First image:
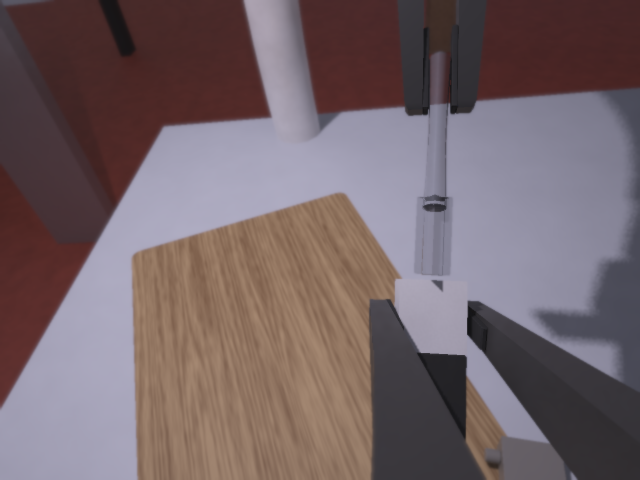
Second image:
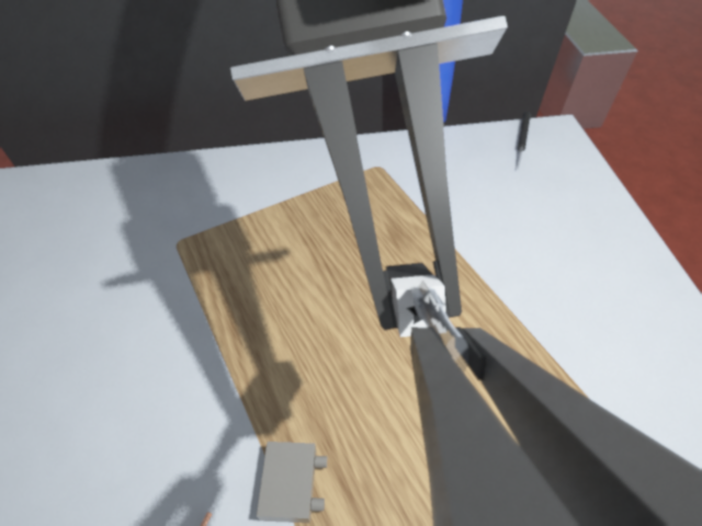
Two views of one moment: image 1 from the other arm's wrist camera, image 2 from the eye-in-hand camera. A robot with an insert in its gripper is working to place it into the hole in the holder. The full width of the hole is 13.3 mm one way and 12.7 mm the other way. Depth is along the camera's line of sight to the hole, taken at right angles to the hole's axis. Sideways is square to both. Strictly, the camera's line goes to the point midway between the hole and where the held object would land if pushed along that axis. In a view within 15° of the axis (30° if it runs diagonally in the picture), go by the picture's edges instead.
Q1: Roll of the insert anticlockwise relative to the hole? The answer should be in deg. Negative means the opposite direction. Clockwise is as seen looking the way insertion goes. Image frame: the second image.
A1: -8
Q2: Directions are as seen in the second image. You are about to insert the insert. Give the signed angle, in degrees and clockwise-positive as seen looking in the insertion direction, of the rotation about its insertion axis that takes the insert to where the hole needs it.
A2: -8°
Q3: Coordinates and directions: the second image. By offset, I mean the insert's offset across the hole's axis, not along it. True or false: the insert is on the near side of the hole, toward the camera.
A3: True
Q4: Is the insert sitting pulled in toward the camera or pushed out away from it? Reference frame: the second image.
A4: Pulled in toward the camera, 7.9 mm.
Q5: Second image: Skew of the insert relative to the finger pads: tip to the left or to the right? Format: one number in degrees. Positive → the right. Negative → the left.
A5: 1
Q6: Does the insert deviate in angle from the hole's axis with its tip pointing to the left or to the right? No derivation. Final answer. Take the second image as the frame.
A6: right
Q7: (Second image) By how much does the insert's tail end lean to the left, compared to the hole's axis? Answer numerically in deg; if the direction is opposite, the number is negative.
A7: 2
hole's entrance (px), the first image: [428, 280]
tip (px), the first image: [431, 274]
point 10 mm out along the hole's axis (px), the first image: [429, 249]
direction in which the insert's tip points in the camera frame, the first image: [-0.07, 0.99, -0.11]
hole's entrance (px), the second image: [421, 311]
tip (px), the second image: [421, 291]
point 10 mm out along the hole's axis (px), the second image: [425, 318]
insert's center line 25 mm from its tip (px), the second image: [431, 310]
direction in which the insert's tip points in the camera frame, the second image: [0.00, -0.22, 0.98]
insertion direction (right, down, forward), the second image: [-0.02, -0.18, 0.98]
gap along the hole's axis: 1.6 mm
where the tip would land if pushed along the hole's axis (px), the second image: [421, 290]
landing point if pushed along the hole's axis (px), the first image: [431, 280]
